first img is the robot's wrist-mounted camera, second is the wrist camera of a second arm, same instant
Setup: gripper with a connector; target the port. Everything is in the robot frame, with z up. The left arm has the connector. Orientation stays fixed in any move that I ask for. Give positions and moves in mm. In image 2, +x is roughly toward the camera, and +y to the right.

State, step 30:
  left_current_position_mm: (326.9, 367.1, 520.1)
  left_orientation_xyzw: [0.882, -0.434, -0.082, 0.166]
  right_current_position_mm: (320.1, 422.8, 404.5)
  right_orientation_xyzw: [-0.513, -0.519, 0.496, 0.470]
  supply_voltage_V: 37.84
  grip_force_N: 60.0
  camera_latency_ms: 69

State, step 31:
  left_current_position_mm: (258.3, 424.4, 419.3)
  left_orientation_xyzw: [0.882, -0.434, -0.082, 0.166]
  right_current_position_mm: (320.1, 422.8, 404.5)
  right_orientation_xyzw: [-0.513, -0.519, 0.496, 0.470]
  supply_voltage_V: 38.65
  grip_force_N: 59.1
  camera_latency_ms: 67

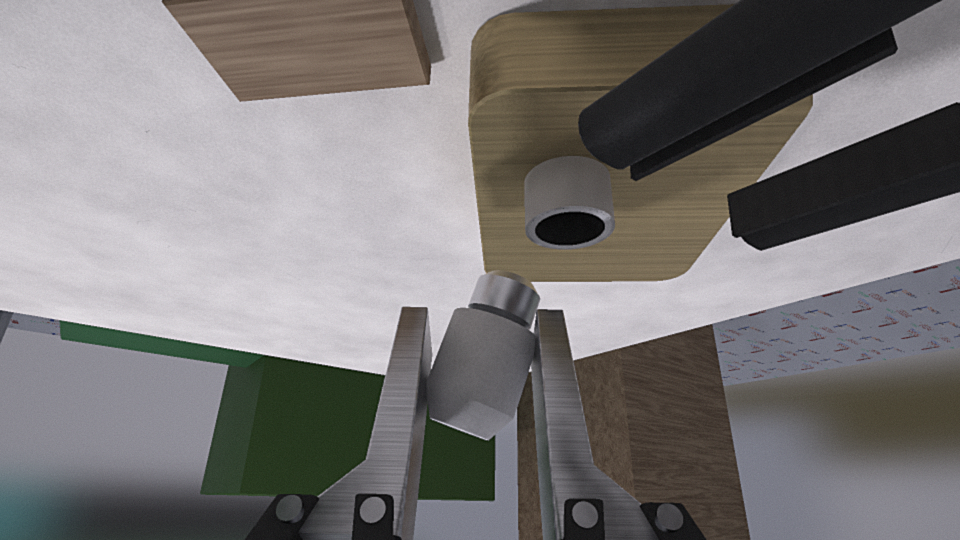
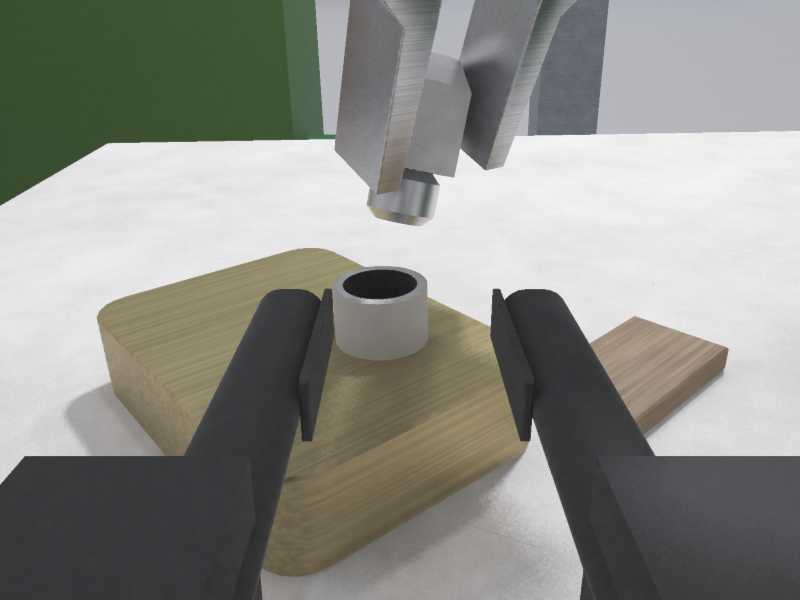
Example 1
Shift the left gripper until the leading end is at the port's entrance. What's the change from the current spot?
(18.6, -4.1, -9.8)
